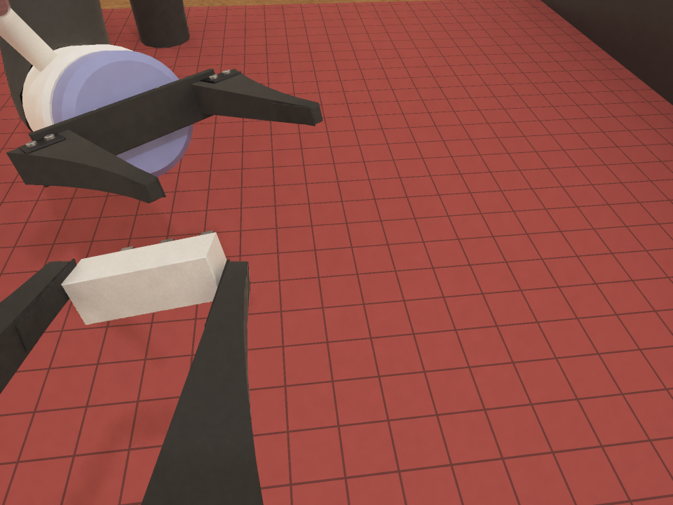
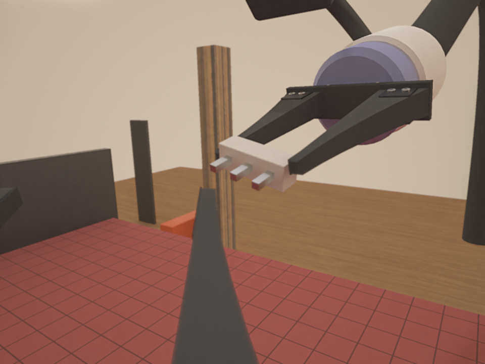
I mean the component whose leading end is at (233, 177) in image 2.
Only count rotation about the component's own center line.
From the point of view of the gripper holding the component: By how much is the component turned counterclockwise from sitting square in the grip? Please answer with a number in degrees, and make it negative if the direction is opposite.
13
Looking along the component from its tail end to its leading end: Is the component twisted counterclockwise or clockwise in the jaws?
counterclockwise
